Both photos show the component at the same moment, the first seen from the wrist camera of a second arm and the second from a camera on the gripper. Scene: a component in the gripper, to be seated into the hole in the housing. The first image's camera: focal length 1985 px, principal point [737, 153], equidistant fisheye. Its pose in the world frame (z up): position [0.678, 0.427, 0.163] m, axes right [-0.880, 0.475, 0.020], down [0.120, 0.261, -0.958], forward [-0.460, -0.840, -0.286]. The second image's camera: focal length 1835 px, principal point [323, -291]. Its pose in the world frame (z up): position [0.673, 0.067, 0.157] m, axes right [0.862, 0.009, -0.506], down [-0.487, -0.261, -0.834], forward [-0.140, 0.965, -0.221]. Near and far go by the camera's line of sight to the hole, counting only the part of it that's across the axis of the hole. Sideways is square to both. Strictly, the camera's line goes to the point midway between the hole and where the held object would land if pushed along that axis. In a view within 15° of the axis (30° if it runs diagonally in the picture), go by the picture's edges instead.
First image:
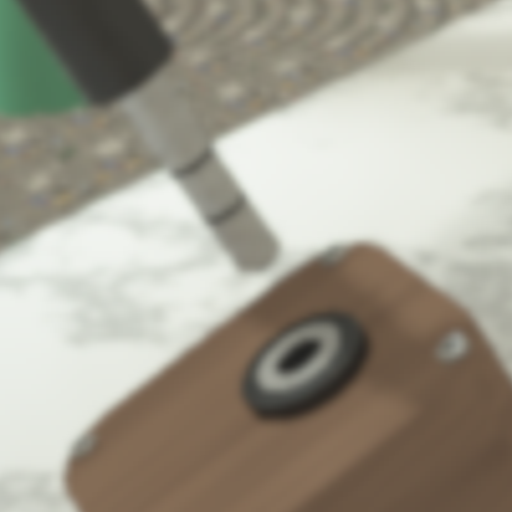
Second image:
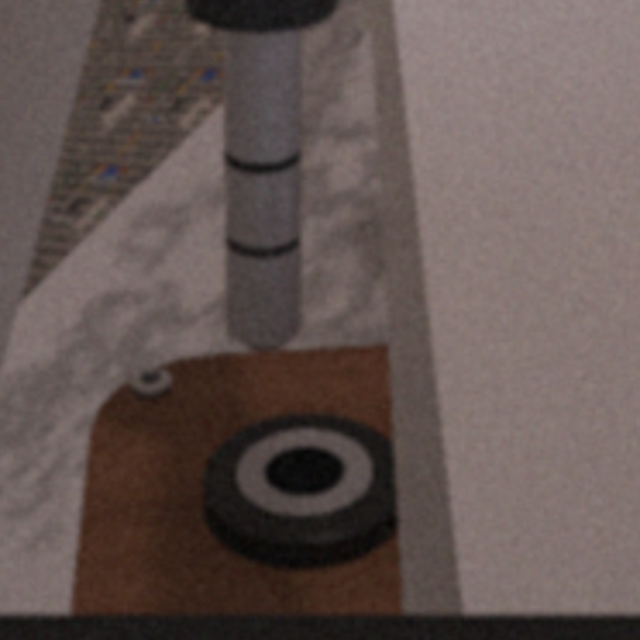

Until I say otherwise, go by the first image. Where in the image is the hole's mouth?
[298, 356]

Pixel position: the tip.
[263, 262]

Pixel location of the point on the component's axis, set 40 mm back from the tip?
[84, 5]

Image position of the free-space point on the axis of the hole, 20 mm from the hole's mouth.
[216, 236]

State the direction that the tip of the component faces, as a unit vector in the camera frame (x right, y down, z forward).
[0.41, 0.76, 0.51]

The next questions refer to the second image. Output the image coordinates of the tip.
[264, 336]

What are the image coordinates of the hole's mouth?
[304, 471]

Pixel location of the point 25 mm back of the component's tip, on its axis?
[261, 60]

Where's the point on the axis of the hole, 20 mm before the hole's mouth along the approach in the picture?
[297, 261]

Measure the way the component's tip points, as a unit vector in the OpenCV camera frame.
[0.00, 0.97, 0.22]

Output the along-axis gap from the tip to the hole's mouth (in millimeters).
13.3 mm

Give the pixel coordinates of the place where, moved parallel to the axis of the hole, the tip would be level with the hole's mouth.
[269, 475]

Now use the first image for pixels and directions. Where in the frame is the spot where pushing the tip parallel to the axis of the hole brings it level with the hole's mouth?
[317, 341]

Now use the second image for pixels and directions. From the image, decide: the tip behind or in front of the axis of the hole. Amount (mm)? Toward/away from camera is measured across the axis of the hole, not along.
in front, 0.3 mm

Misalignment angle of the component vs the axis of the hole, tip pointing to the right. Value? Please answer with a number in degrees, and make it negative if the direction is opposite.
-1.5

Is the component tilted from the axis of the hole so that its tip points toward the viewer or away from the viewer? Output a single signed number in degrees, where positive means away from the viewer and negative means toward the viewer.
0.0

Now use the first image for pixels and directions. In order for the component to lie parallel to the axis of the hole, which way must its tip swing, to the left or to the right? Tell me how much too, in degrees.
left, 1.5°
